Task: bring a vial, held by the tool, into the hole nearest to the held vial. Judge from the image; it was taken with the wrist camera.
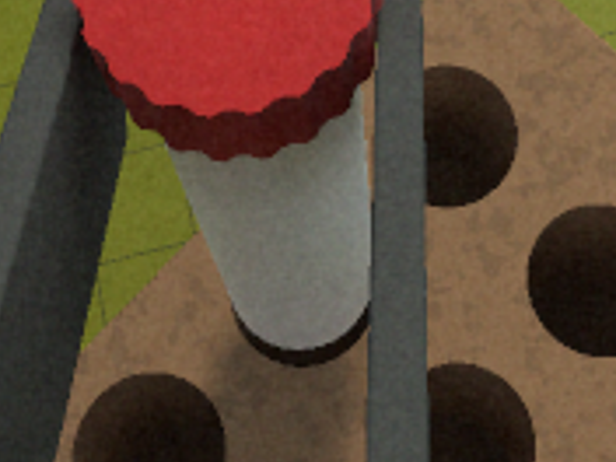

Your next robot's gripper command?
It's lined up and straight, so push it straight in.
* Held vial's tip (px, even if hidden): [301, 273]
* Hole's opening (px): [303, 288]
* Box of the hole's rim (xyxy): [230, 212, 377, 366]
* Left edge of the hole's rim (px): [229, 288]
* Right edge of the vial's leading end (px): [366, 273]
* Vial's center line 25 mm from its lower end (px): [290, 226]
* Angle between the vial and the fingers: 51 degrees
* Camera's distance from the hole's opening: 24.5 cm
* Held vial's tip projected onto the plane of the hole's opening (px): [304, 287]
